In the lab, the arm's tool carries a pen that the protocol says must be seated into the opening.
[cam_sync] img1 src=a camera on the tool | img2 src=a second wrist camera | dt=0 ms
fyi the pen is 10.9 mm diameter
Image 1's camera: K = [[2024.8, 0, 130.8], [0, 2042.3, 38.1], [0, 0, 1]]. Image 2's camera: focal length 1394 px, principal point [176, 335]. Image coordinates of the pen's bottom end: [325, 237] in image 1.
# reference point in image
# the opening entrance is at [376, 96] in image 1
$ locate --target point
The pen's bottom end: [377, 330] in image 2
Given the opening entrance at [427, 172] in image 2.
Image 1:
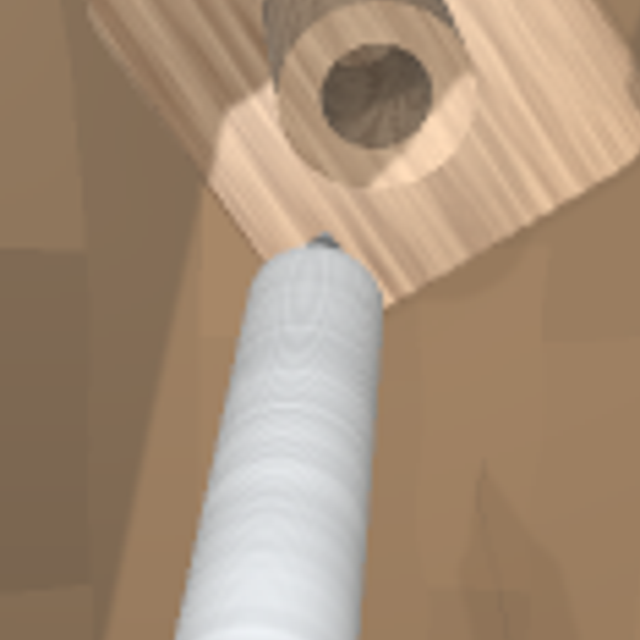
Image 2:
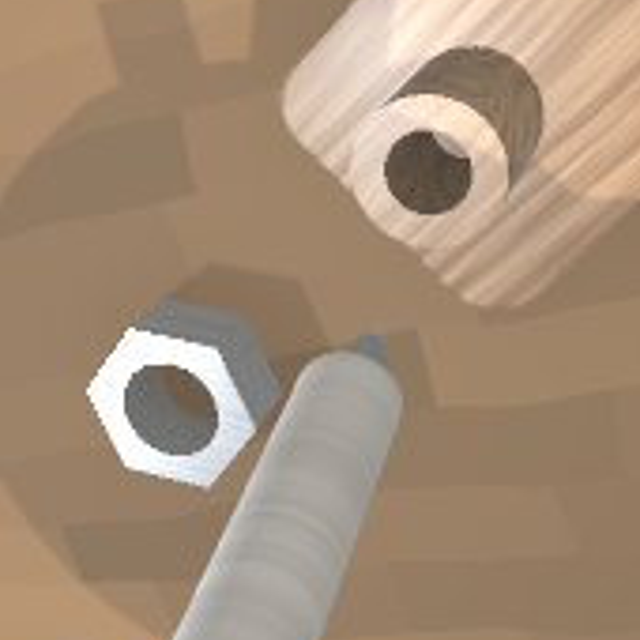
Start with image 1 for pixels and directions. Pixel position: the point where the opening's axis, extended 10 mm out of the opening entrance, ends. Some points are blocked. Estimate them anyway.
[387, 133]

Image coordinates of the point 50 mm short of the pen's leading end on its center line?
[276, 580]

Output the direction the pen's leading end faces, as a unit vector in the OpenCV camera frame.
[0.15, -0.33, 0.93]

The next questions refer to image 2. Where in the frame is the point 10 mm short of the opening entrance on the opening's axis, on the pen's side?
[408, 198]

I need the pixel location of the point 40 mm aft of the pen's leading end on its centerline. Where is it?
[275, 573]

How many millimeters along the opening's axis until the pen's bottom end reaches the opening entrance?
32.4 mm

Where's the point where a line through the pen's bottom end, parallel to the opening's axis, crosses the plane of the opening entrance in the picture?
[445, 229]

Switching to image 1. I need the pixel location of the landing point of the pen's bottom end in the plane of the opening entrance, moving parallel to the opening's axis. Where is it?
[299, 101]

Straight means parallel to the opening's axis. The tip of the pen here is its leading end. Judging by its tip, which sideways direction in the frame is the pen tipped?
Right

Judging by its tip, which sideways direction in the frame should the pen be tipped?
Left

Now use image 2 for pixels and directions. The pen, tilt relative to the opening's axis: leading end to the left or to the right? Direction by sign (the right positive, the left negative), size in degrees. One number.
-3
